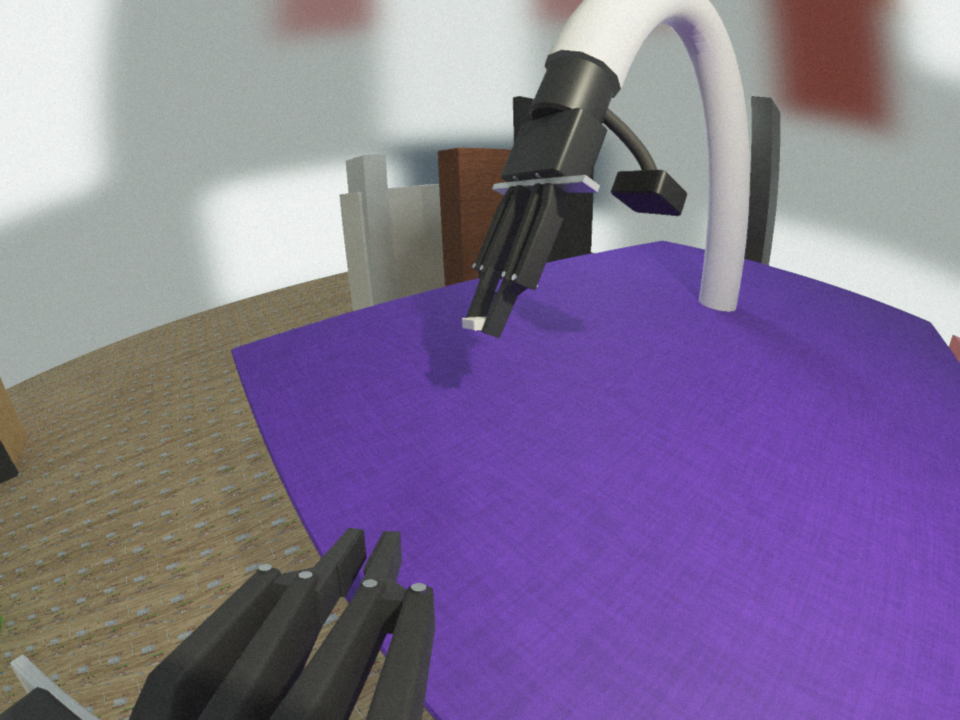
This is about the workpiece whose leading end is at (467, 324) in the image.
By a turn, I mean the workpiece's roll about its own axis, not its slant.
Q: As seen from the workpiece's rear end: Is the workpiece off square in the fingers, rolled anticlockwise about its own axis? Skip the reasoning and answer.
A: No

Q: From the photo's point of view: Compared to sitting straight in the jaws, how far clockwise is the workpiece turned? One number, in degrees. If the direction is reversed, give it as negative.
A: -11

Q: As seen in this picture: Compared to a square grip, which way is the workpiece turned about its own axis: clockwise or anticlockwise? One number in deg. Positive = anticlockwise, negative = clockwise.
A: 11
